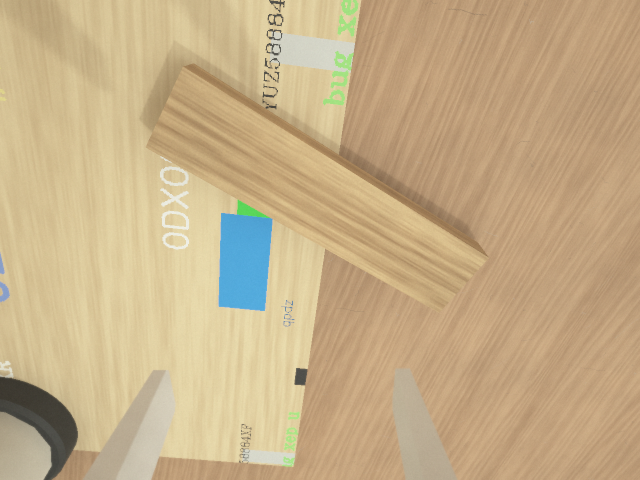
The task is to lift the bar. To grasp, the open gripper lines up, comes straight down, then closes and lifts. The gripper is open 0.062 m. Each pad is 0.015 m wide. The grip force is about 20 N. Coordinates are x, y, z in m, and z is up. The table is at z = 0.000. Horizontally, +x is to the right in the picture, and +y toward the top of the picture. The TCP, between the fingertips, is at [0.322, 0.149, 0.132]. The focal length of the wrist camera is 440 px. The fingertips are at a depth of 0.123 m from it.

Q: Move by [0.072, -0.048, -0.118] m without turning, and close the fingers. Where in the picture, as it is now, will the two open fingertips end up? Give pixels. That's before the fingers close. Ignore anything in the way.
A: [372, 296] and [481, 295]

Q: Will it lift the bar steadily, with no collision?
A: No.

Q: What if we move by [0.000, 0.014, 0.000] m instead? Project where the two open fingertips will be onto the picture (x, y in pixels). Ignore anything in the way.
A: [164, 347] and [397, 345]

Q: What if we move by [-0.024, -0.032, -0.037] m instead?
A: [150, 379] and [311, 378]

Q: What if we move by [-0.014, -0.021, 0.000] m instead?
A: [135, 441] and [341, 439]

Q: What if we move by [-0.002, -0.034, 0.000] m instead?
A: [181, 468] and [379, 467]

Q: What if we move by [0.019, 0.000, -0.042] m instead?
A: [257, 301] and [427, 300]

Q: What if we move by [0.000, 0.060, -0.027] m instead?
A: [168, 149] and [394, 148]
